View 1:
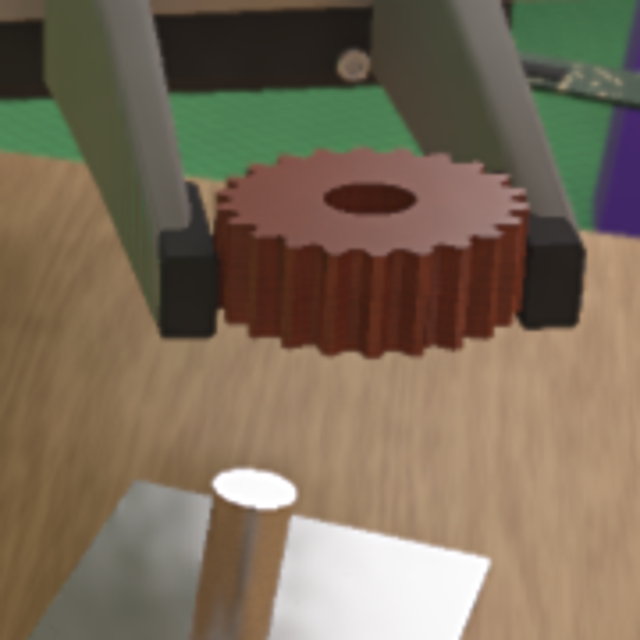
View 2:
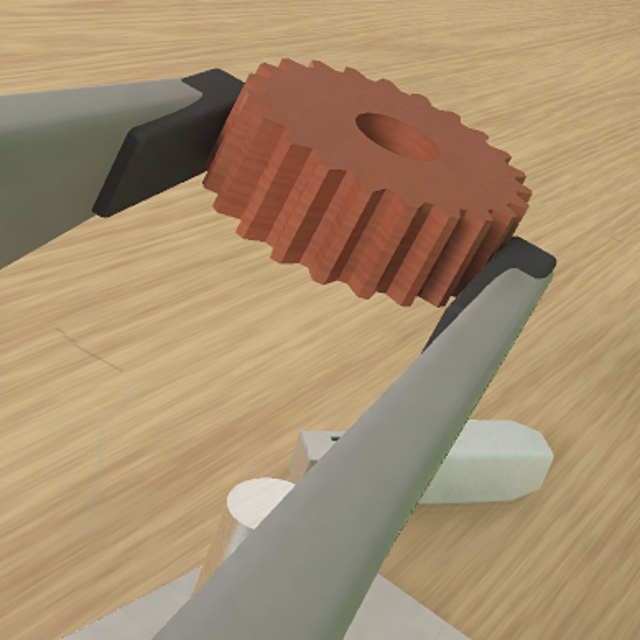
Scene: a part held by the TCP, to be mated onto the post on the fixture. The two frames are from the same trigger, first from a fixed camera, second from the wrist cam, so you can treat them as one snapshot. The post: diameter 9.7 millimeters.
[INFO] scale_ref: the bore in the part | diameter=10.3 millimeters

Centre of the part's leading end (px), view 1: (364, 299)
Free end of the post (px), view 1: (255, 488)
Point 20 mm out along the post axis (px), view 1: (281, 339)
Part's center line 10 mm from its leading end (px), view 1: (369, 217)
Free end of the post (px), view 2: (272, 504)
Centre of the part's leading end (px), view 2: (354, 220)
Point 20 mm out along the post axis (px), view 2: (326, 361)
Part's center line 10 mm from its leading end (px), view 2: (390, 152)
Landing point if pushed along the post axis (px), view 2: (275, 432)
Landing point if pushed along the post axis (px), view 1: (318, 539)
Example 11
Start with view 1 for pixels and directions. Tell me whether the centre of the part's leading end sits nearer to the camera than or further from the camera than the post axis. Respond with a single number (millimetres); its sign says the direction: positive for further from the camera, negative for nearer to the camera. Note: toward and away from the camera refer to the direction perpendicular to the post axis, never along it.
-11.3
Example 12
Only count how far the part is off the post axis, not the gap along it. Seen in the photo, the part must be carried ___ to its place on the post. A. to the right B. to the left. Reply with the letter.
B
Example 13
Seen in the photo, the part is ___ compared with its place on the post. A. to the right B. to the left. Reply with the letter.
A
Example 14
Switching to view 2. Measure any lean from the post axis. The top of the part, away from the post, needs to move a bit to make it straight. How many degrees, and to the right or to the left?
6.6° to the left
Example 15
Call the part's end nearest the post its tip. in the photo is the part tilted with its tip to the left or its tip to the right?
left
